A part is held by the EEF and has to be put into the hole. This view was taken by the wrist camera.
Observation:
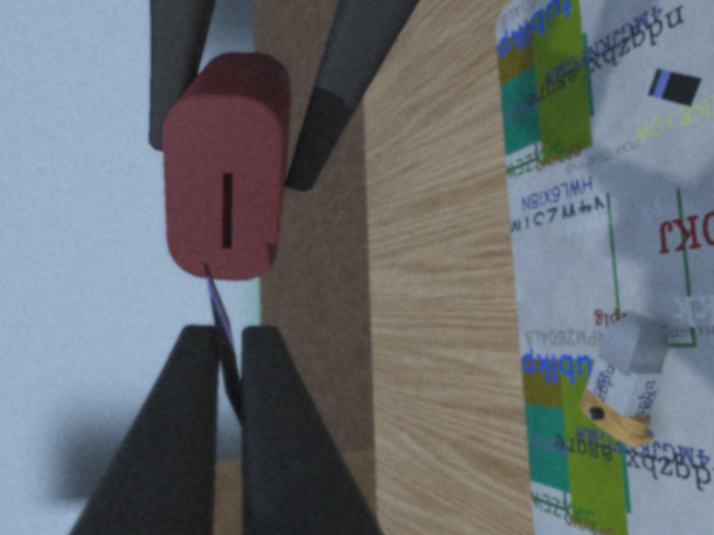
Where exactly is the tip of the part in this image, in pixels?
(217, 292)
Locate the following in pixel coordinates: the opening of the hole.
(227, 212)
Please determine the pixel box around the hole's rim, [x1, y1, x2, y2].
[222, 173, 232, 249]
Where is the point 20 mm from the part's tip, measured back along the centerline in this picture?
(231, 372)
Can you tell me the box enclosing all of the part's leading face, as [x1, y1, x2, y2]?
[204, 262, 229, 320]
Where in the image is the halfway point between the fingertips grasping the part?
(230, 347)
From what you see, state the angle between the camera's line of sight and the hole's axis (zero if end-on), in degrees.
24.5
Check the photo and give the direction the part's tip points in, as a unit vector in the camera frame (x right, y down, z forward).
[-0.12, -0.60, 0.79]
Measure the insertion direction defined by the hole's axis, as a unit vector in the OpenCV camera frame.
[0.12, -0.47, 0.87]
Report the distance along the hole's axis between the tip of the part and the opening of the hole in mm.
15.0 mm
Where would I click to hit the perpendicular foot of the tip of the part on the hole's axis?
(217, 246)
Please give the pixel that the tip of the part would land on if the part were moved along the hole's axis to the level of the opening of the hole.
(227, 255)
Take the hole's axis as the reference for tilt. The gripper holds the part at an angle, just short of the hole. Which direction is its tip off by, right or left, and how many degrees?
Left, 15.8 degrees
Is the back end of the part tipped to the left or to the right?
right
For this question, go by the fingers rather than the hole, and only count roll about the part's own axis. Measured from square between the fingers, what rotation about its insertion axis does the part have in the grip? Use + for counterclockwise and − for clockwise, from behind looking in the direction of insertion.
16.9°
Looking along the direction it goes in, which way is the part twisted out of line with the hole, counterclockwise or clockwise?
It's twisted 17.0° counterclockwise out of line.
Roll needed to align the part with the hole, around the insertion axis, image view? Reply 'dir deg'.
cw 17.0
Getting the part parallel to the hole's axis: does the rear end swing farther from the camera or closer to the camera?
closer
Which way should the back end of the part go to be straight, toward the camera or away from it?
Toward the camera, by 5.3°.
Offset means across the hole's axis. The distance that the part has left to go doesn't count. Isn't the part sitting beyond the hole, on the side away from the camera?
Yes
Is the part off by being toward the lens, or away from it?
Away from the lens, 9.1 mm.
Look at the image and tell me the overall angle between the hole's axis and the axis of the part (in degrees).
16.7
